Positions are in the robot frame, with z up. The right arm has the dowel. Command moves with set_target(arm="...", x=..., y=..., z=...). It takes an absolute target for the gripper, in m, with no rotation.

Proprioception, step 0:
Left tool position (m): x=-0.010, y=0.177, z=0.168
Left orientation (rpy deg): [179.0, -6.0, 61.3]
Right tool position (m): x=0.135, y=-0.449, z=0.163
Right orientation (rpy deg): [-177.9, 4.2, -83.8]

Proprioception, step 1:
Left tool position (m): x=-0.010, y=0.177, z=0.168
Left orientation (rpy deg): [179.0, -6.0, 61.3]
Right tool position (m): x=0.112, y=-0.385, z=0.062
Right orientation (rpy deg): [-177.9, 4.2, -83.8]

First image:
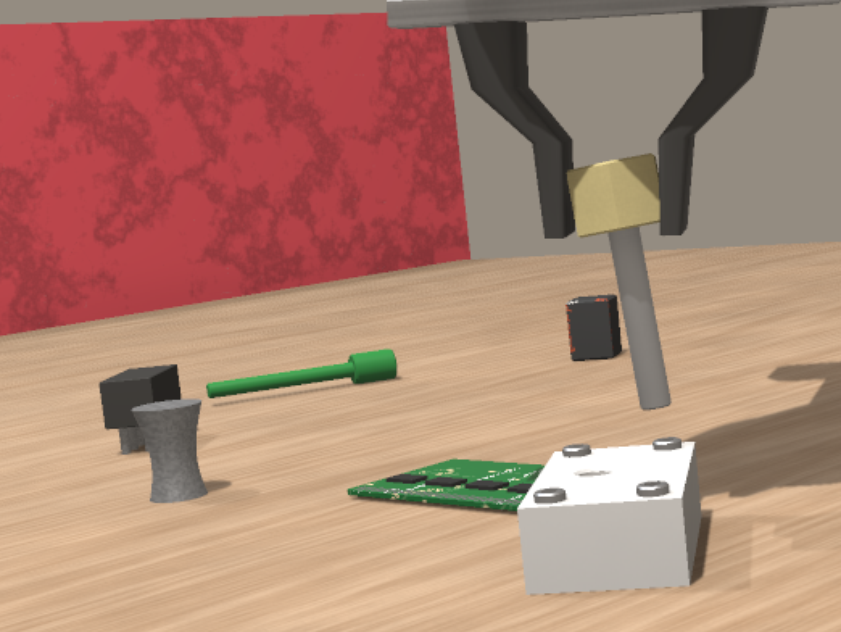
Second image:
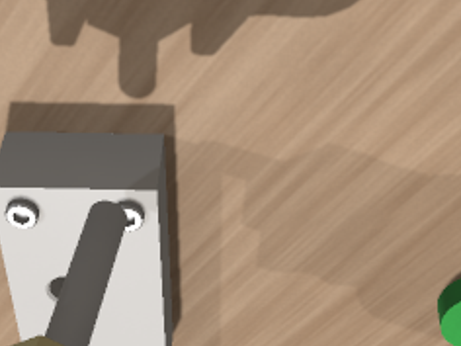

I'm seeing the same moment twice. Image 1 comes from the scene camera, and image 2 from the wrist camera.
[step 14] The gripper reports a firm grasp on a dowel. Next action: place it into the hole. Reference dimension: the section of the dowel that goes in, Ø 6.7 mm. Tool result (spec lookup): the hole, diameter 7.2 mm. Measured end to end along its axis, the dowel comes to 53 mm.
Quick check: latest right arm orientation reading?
[-177.9, 4.2, -83.8]

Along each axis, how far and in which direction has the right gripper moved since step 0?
x=-0.023, y=0.064, z=-0.101

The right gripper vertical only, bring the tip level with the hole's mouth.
set_target(arm="right", x=0.112, y=-0.385, z=0.054)

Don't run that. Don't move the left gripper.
set_target(arm="left", x=-0.010, y=0.177, z=0.168)
